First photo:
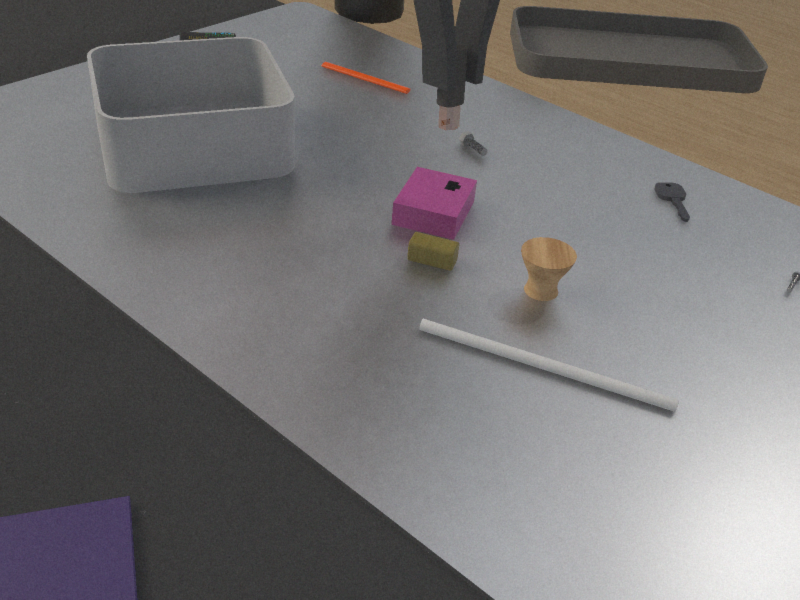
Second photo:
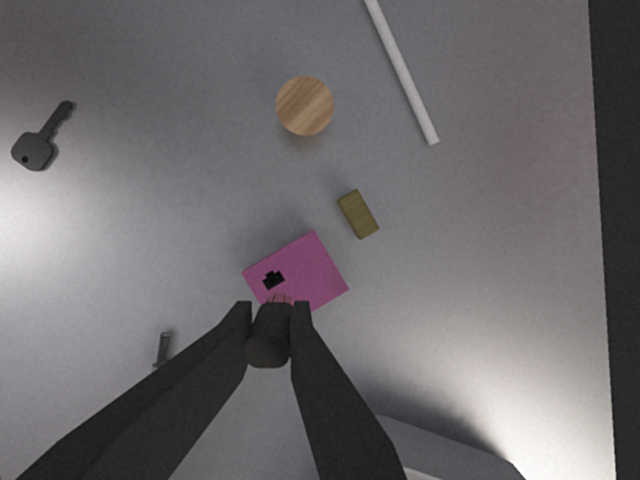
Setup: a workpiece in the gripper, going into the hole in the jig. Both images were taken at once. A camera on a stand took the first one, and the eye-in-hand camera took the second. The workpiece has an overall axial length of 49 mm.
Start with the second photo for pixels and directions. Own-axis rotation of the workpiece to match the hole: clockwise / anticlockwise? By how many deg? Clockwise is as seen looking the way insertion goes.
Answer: 30° anticlockwise
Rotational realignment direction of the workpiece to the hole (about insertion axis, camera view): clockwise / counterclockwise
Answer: counterclockwise
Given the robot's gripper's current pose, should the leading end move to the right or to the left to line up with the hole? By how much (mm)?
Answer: 5.5 mm left
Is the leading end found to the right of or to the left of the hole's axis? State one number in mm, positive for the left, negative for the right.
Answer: -5.5
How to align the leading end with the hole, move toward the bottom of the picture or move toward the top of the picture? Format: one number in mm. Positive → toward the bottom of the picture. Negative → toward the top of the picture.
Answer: -3.3
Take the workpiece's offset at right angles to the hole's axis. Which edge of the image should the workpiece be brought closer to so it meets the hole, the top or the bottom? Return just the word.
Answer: top
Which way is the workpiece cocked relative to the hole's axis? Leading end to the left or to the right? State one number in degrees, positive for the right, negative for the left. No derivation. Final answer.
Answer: 4
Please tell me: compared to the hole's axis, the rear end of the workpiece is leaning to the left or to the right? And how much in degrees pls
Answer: 4° left
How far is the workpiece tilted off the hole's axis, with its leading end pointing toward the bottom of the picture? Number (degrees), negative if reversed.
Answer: -7
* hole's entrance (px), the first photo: (451, 185)
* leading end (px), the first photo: (448, 127)
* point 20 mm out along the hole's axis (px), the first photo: (455, 158)
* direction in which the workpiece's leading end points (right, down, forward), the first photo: [-0.03, 0.87, 0.50]
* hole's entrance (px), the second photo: (273, 280)
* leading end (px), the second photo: (280, 302)
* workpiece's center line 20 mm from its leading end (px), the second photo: (275, 319)
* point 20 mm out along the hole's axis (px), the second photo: (271, 287)
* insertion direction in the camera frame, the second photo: [-0.06, -0.08, 0.99]
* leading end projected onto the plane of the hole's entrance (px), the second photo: (283, 285)
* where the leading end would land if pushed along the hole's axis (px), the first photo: (442, 186)
